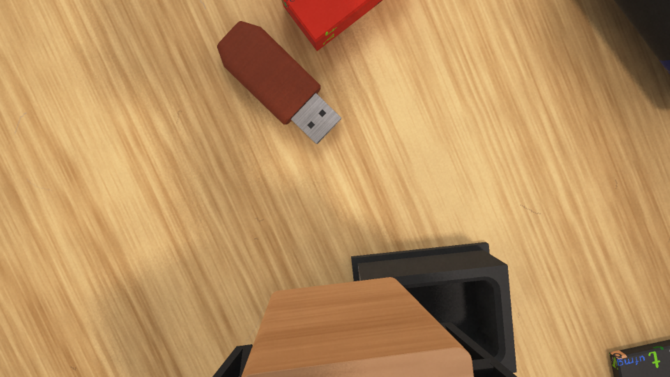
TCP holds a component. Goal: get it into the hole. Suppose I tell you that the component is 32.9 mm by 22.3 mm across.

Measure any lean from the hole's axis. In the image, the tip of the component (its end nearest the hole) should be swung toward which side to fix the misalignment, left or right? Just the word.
right
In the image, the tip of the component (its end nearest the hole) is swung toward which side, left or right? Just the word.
left
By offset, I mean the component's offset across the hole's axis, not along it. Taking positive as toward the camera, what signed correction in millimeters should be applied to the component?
-15.8 mm
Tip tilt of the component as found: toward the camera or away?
As found, the tip is tilted 3° away from the camera.
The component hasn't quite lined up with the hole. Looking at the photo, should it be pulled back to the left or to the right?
It should be pulled back to the right.
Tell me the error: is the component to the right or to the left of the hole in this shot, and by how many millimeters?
To the left, 26.1 millimeters
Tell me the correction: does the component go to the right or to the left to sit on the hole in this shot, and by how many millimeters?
To the right, 26.1 millimeters
